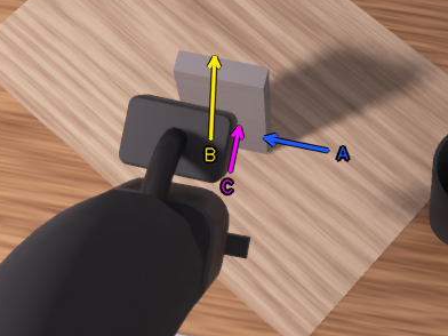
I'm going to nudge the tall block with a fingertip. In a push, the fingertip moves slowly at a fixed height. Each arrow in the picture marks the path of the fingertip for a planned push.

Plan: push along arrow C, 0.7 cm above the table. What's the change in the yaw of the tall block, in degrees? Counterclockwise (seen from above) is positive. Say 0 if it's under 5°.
26
